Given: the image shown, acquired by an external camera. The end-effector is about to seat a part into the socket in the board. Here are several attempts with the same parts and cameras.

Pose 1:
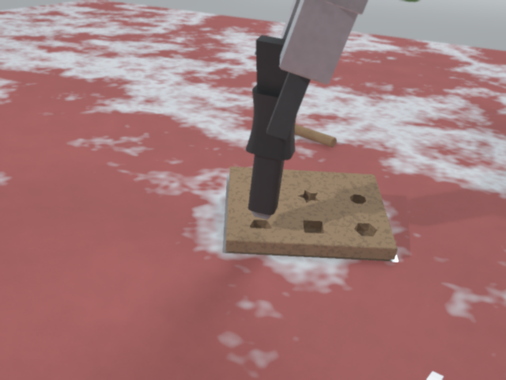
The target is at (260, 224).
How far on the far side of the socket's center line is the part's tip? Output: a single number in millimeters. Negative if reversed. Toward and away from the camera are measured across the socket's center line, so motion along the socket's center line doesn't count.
-4.3

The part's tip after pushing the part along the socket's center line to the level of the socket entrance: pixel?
(260, 229)

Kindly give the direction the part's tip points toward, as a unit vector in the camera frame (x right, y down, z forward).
[-0.10, 0.87, 0.48]

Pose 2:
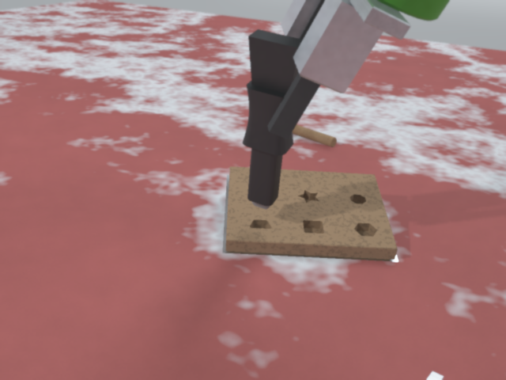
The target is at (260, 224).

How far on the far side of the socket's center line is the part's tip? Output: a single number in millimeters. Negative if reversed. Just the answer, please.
1.7

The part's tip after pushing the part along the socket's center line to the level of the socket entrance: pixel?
(260, 221)

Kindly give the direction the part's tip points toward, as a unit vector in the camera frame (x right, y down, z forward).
[-0.07, 0.82, 0.57]

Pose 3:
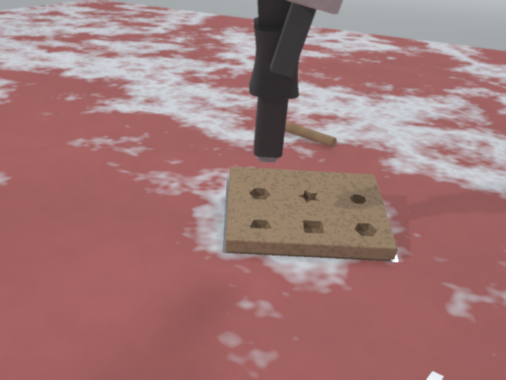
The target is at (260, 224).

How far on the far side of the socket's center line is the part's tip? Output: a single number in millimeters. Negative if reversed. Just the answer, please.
0.0

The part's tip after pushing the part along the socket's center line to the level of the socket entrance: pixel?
(260, 224)

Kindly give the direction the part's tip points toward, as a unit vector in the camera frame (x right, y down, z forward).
[-0.07, 0.82, 0.57]

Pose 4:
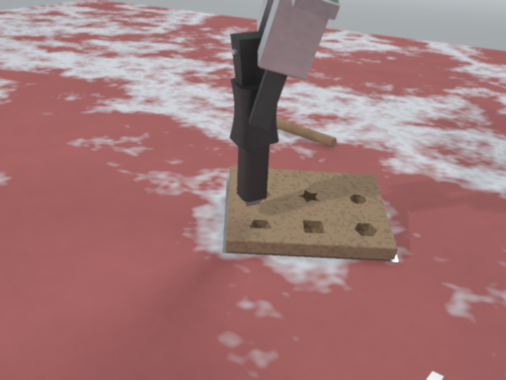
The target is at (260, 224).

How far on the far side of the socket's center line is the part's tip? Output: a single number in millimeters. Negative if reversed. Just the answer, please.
7.7

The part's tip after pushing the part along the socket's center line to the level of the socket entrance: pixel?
(250, 213)

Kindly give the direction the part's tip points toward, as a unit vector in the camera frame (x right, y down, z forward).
[-0.04, 0.87, 0.50]

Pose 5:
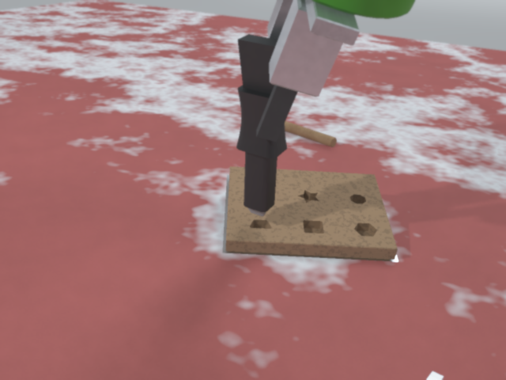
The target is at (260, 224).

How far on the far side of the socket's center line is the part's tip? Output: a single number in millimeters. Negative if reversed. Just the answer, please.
-0.1

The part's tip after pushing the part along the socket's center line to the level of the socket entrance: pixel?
(257, 223)

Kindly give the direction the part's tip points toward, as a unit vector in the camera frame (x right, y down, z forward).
[-0.03, 0.87, 0.50]

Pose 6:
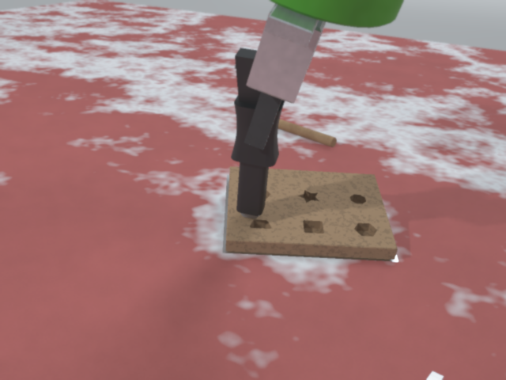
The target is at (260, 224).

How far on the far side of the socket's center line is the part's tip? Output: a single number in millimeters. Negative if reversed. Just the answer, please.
5.0

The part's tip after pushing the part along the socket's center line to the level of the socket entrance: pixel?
(250, 217)

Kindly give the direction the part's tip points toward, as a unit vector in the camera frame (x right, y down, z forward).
[-0.07, 0.82, 0.57]

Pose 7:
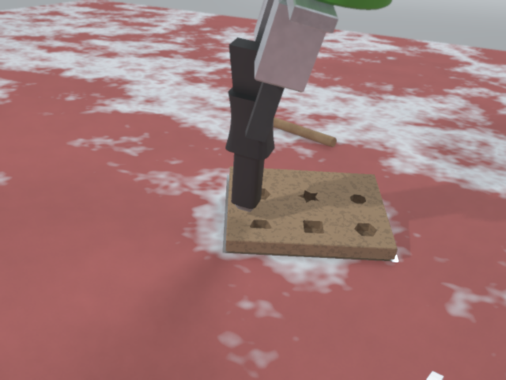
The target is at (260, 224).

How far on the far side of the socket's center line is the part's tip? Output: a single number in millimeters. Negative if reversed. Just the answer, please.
5.7

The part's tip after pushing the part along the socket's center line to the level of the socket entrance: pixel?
(244, 215)

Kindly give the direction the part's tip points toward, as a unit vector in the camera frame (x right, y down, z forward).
[-0.07, 0.82, 0.57]

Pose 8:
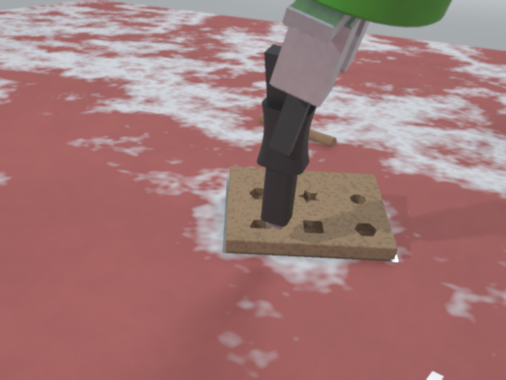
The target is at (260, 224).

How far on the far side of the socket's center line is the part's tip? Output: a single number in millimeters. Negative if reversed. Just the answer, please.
-12.4

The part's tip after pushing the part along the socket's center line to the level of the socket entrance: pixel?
(273, 241)

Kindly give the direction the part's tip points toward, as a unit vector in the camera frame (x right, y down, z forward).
[-0.07, 0.82, 0.57]
